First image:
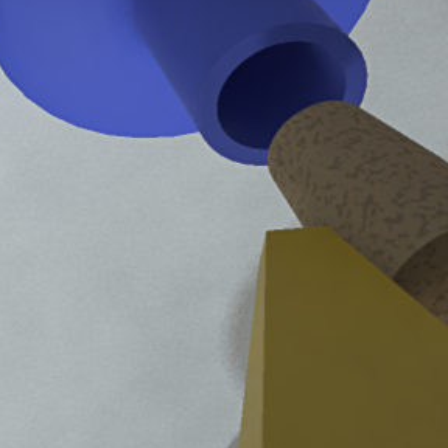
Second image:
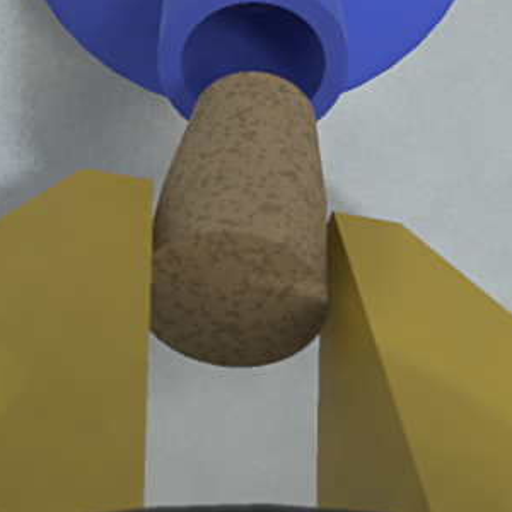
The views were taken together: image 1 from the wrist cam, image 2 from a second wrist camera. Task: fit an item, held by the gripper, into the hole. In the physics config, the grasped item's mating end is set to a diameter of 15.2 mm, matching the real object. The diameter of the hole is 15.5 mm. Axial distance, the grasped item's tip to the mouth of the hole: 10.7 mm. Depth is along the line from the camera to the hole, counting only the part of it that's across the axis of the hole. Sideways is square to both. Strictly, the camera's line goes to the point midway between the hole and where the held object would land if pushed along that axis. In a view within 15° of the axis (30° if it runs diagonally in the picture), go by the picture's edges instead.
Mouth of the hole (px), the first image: [281, 97]
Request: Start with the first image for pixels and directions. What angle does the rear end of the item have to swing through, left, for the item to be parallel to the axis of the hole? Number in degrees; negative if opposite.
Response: 5
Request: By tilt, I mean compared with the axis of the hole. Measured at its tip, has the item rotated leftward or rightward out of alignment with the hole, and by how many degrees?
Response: Leftward, 5°
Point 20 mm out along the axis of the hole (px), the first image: [359, 199]
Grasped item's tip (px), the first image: [320, 148]
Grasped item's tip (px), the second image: [254, 122]
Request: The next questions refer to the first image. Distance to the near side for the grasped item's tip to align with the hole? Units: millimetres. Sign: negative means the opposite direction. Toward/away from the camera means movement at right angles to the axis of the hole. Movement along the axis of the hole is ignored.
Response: 0.0
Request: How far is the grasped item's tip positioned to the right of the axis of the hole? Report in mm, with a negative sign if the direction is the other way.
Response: 0.0
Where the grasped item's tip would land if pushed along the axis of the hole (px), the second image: [253, 65]
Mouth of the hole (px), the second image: [253, 65]
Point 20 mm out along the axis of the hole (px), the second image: [255, 180]
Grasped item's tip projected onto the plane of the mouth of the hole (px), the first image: [281, 97]
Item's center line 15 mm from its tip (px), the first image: [400, 227]
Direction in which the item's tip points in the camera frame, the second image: [0.09, -0.62, 0.78]
